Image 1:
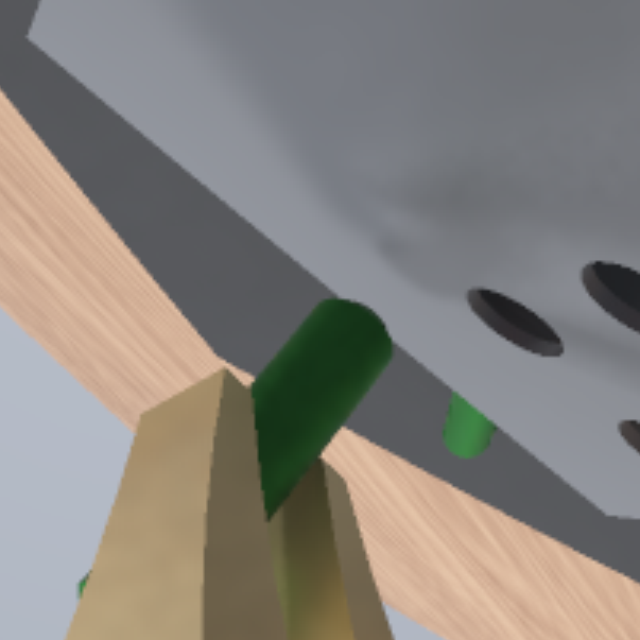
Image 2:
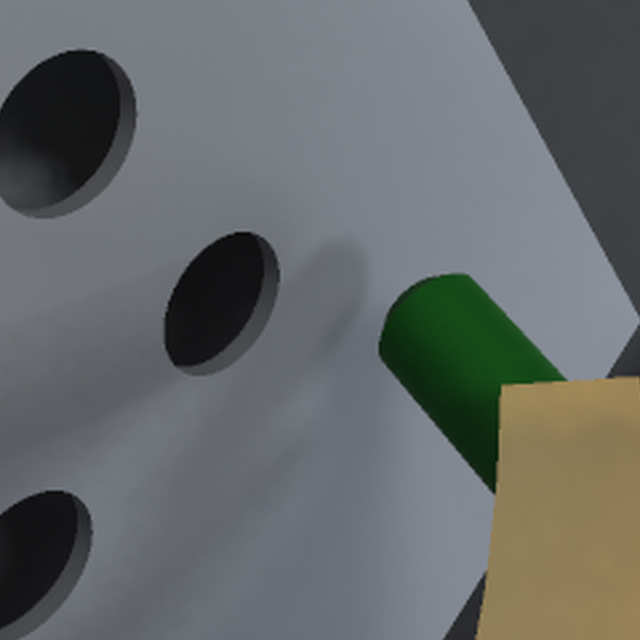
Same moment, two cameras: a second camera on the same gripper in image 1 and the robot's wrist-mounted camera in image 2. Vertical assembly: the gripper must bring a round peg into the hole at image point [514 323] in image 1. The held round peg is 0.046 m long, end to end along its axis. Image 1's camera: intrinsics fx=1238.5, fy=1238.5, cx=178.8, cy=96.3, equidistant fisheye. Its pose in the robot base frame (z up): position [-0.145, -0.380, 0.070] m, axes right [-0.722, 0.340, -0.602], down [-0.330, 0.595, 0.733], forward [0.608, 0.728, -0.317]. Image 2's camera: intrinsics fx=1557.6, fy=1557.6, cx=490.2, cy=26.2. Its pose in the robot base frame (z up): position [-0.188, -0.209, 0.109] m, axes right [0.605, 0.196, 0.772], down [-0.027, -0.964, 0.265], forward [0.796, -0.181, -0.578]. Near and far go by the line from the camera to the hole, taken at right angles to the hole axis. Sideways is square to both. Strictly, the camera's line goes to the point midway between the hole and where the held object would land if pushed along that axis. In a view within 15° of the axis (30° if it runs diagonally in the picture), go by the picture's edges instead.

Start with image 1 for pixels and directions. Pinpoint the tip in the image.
(361,323)
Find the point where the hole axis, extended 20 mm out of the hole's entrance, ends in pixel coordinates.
(413,474)
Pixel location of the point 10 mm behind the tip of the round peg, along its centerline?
(313,384)
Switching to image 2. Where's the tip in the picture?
(417,307)
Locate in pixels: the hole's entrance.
(223,304)
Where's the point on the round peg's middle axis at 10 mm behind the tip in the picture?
(486,386)
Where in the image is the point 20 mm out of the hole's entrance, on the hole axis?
(403,402)
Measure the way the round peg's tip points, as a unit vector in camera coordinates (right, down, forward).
[-0.60, -0.55, 0.58]
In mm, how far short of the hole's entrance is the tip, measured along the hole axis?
8 mm
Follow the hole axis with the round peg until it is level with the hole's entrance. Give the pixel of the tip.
(350,274)
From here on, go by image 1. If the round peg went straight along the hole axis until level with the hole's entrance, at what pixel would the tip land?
(400,267)
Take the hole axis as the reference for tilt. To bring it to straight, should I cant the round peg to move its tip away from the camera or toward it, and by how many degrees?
Tip toward the camera, 19°
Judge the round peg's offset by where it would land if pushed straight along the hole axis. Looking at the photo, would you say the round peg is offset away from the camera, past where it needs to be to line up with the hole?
Yes
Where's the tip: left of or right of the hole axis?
left
